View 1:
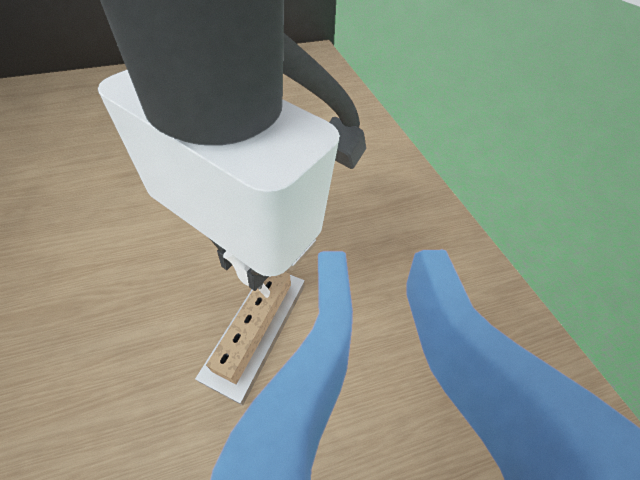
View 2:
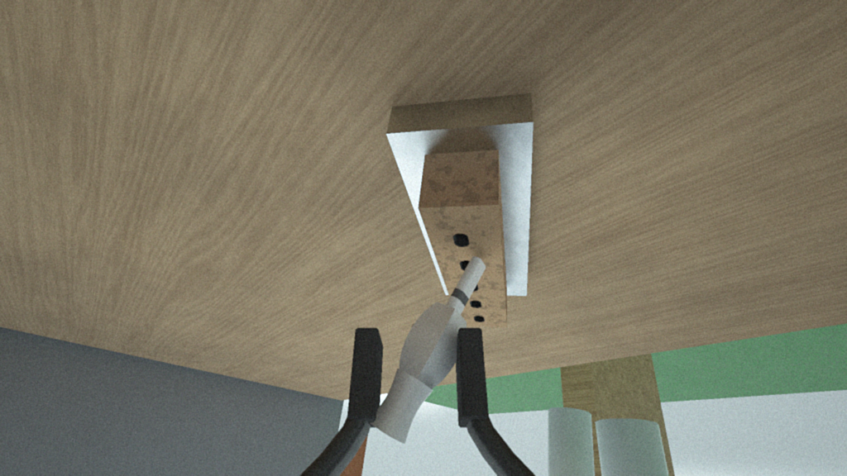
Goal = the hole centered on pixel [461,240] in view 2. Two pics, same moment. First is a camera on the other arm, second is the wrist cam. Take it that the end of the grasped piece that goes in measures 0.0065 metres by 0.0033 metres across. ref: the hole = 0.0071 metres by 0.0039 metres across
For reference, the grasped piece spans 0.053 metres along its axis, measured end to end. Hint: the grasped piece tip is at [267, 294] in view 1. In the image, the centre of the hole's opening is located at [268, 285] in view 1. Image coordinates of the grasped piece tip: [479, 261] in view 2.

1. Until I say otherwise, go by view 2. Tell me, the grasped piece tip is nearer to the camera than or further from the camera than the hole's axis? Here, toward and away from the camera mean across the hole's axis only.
Further
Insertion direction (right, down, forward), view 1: [0.00, 0.62, 0.79]
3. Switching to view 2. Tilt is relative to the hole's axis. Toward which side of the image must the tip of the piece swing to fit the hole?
Left
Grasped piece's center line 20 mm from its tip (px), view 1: [254, 279]
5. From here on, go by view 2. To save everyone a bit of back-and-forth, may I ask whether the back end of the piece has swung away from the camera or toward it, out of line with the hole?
Away
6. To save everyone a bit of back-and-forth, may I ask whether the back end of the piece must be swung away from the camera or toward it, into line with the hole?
Toward
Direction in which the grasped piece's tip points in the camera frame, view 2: [0.49, -0.79, 0.36]
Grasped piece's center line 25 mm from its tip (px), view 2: [439, 334]
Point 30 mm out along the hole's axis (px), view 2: [455, 341]
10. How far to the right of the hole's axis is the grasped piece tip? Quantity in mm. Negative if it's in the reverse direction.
+6
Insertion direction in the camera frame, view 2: [0.10, -0.85, 0.52]
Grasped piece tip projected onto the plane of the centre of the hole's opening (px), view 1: [268, 295]
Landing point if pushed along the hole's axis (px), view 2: [479, 254]
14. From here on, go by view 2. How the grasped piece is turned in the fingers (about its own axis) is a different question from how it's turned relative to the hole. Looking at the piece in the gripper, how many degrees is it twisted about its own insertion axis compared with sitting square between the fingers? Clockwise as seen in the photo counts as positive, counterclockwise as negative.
-30.4°
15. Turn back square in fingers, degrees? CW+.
+30.4°
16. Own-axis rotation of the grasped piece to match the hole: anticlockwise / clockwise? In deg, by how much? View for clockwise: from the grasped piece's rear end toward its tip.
16.8° clockwise
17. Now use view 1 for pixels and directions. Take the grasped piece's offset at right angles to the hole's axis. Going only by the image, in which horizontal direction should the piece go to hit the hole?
Rightward
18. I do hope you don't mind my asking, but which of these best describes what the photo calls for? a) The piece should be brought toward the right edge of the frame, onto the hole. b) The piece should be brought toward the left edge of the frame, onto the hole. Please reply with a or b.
a
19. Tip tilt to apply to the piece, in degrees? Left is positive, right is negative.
+19.7°
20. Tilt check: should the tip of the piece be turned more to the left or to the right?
left
